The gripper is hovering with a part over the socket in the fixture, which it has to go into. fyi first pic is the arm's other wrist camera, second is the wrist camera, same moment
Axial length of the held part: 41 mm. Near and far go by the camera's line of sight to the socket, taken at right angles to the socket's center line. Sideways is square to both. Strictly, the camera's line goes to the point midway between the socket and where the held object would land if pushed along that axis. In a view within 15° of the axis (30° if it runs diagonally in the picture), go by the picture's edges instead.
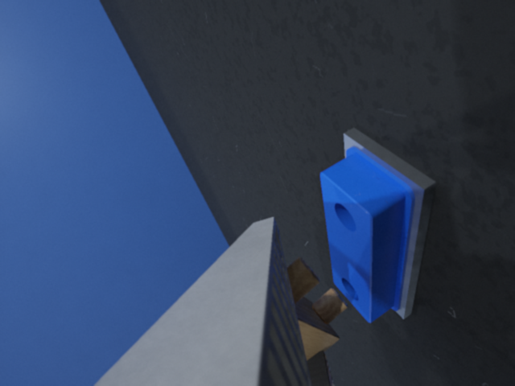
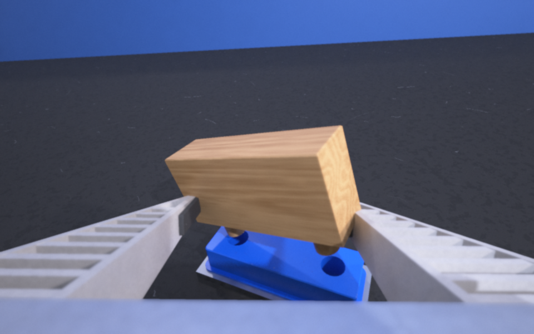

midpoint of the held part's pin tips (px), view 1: (327, 284)
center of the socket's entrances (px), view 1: (347, 257)
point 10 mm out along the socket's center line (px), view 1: (323, 273)
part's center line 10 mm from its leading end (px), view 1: (304, 305)
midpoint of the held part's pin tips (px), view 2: (277, 238)
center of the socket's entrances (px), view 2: (282, 250)
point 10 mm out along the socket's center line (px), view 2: (281, 234)
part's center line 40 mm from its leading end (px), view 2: (241, 148)
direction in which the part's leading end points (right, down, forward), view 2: [0.32, 0.86, 0.41]
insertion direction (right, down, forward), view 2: [0.06, 0.83, 0.55]
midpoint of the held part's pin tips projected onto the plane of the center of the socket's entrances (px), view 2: (278, 257)
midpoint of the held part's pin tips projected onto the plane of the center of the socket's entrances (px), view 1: (355, 266)

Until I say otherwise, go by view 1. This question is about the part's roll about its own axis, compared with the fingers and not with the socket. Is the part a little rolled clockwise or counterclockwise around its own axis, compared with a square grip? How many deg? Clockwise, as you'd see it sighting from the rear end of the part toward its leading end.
clockwise, 33°

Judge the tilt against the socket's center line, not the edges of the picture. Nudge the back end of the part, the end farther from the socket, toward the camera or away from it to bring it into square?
Toward the camera

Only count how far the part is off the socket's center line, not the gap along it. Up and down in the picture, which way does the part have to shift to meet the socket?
Up

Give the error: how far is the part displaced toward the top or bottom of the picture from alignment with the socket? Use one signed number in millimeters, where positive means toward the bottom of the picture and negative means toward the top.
+3.5 mm

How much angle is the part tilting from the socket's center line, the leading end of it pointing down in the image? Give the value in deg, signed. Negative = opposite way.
-7

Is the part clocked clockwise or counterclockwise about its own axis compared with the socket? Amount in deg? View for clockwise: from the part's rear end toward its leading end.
clockwise, 8°

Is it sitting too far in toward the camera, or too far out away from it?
Too far in toward the camera

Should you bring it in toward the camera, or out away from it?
Out away from it

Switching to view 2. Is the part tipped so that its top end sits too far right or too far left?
left

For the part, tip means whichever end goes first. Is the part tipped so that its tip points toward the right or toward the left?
Its tip points toward the right.

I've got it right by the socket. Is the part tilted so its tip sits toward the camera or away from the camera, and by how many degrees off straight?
Tip toward the camera, 8°

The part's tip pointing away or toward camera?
toward
